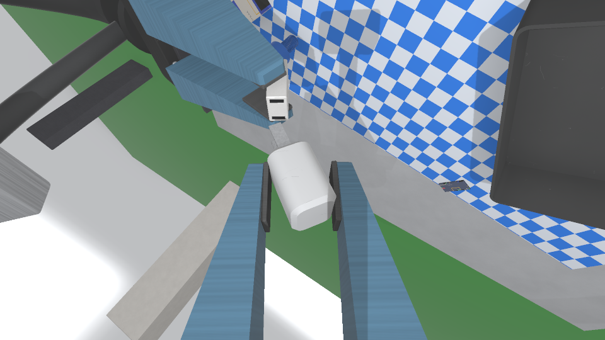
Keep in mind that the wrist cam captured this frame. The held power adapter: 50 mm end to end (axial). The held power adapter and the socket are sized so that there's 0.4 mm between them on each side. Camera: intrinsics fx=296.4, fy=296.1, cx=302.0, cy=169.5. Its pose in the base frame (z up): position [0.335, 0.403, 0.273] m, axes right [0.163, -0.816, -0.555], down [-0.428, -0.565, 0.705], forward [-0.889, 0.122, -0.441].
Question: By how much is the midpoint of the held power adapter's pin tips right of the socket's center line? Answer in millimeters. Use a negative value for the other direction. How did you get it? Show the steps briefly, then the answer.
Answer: Tip at (275, 132), socket at (277, 109)
Gap along the axis ≈ 11.1 mm
Pushed straight in, it lands at (276, 115)
Its miss has a component of 1.5 px left
Scale that way ≈ 1.91 px/mm
Offset = 1.5 / 1.91 = 0.8 mm
Final answer: -0.8

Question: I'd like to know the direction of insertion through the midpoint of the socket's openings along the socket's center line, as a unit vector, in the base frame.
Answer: [-0.09, 0.56, -0.82]

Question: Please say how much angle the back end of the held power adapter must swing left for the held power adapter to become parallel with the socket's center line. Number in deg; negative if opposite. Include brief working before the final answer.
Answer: Tip at (275, 132)
30 mm back along its center line: (297, 179)
If it were straight, that would be at (273, 184)
The difference has a component of 24.0 px right
At about 2.16 px/mm, that's 24.0 / 2.16 = 11.1 mm
Its back end leans asin(11.1 / 30) = 22° that way, so its tip points left
Final answer: +22

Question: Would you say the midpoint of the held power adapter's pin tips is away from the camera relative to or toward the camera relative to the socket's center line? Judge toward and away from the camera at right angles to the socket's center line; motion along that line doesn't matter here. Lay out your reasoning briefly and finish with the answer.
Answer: Tip at (275, 132), socket at (277, 109)
Gap along the axis ≈ 11.1 mm
Pushed straight in, it lands at (276, 115)
Its miss has a component of 5.9 px away from the camera
Scale that way ≈ 1.28 px/mm
Offset = 5.9 / 1.28 = 4.6 mm
Final answer: Away

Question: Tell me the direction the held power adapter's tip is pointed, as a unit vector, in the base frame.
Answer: [-0.13, 0.82, -0.55]

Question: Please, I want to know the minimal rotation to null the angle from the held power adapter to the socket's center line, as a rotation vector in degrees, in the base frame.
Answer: [-22, -3, 0]

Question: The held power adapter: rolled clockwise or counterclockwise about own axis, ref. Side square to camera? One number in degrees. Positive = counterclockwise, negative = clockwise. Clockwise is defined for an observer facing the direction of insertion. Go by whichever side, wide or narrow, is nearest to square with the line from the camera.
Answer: -11

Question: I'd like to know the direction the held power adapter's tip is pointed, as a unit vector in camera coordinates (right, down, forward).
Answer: [-0.39, -0.80, 0.46]

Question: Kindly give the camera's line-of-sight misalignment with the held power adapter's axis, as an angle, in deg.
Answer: 54

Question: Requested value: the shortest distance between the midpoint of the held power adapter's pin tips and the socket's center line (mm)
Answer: 4.7
